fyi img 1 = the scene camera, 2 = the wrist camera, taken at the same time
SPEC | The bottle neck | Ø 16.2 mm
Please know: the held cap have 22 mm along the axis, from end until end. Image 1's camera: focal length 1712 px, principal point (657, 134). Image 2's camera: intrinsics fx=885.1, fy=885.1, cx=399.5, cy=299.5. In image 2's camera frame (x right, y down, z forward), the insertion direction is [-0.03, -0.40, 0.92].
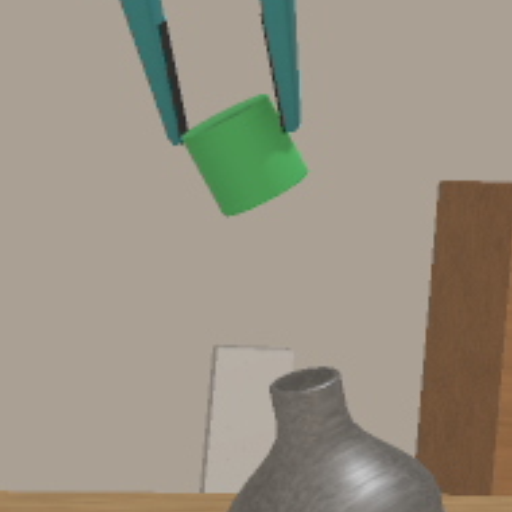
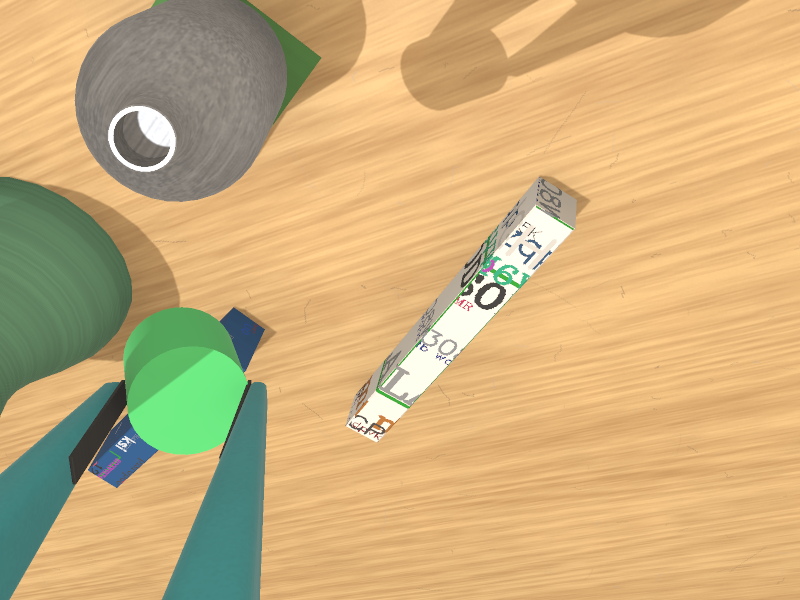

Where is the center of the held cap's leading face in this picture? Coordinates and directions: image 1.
(266, 193)
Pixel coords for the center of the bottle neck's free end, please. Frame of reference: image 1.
(304, 379)
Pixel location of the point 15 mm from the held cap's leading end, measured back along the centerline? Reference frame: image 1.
(237, 140)
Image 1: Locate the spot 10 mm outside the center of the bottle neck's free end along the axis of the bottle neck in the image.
(296, 338)
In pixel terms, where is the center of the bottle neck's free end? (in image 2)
(142, 139)
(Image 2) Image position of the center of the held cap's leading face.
(179, 357)
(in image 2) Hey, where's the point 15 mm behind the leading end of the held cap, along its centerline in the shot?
(186, 386)
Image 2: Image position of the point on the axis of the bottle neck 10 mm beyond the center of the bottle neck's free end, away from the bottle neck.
(131, 149)
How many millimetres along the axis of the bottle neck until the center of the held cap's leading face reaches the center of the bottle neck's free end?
35.7 mm
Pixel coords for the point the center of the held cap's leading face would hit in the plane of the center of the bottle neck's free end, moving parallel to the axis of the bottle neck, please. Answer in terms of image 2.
(207, 292)
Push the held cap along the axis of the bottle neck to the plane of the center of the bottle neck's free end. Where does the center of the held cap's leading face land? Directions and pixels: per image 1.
(293, 330)
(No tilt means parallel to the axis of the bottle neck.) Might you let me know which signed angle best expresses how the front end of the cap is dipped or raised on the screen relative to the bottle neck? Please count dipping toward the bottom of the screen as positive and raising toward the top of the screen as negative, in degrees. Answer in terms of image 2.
+2.6°
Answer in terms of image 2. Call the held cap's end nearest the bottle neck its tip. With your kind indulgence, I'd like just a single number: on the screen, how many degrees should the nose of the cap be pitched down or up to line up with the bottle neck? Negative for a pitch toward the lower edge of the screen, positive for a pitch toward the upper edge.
+2.6°
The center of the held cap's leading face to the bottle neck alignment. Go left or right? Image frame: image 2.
Left
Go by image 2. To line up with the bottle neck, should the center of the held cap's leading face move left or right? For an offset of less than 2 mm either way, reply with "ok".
Left
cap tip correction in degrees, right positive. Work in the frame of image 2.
16.5
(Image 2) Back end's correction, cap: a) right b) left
b
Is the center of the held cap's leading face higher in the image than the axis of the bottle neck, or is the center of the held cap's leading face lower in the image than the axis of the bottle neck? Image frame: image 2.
Lower
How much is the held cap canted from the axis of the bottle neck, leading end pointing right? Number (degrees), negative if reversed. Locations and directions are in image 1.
16.6
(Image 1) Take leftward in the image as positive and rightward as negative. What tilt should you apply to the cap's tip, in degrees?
16.6°
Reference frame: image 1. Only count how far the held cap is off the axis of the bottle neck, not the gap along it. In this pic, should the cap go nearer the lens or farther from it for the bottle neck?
Nearer
